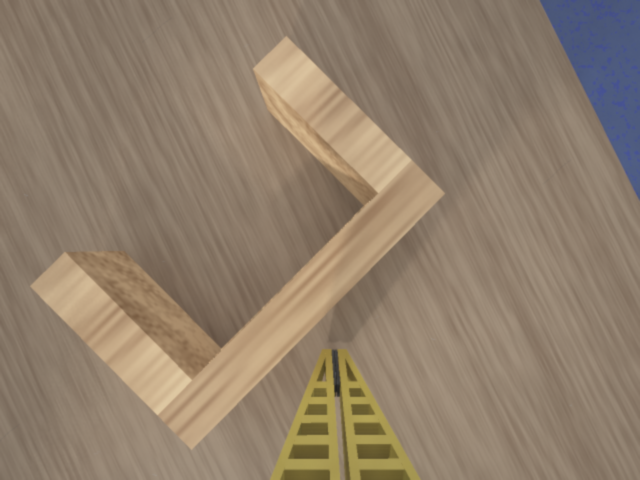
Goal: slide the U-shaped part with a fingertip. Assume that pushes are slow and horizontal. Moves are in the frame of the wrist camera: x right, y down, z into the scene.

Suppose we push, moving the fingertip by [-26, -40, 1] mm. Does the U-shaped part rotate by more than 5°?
No.
